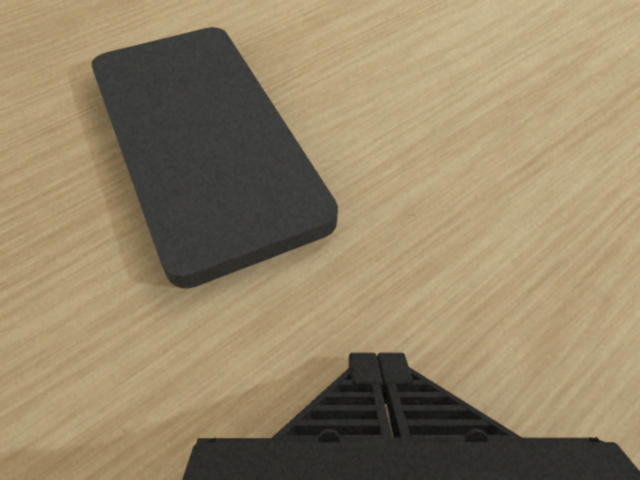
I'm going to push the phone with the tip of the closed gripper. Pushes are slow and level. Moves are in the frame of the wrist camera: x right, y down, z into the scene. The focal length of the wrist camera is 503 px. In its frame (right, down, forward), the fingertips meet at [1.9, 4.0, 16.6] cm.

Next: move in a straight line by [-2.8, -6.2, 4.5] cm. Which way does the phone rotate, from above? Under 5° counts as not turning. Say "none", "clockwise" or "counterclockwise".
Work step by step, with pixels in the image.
The push goes from [376, 362] to [296, 187].
In the image, it goes mostly up.
The center of mass is at [201, 133].
The push's line passes right of the center of mass.
Pushing up, right of the center of mass, turns it counterclockwise.
Answer: counterclockwise
